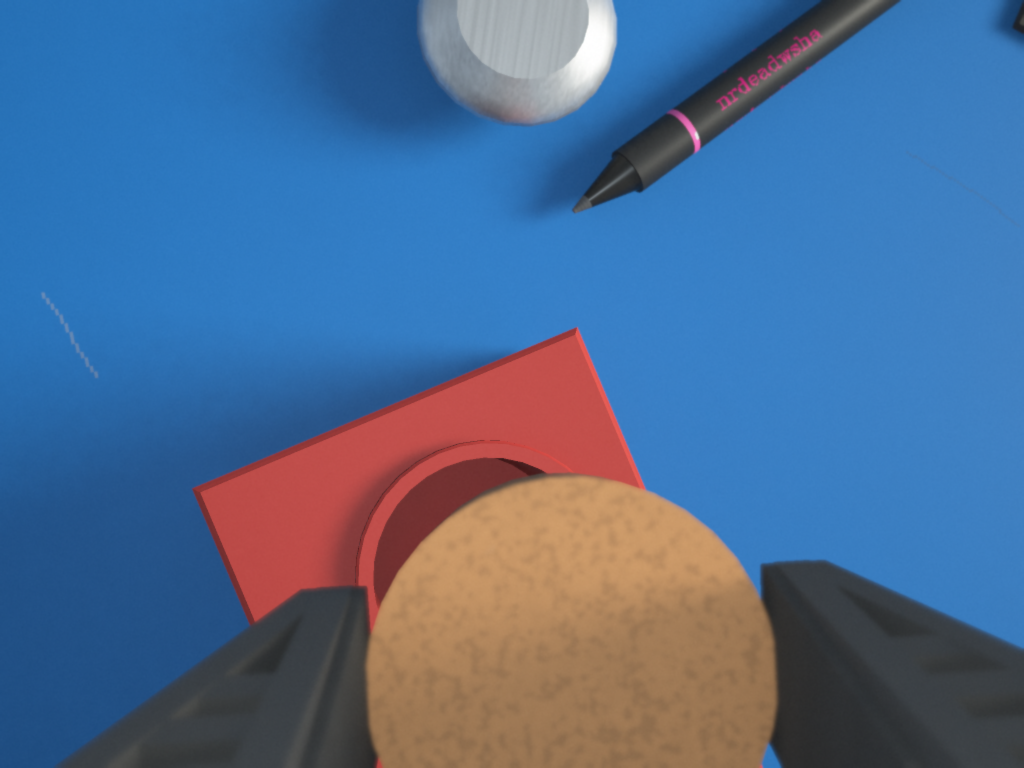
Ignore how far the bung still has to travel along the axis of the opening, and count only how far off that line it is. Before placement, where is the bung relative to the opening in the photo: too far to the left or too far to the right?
It's too far to the right.
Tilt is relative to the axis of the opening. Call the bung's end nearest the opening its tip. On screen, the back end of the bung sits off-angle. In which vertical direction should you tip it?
Up
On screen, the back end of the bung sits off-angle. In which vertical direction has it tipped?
Down
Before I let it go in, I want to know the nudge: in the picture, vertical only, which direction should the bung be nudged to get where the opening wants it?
Down
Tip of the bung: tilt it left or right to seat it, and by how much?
Left by 7°
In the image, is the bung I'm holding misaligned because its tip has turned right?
Yes
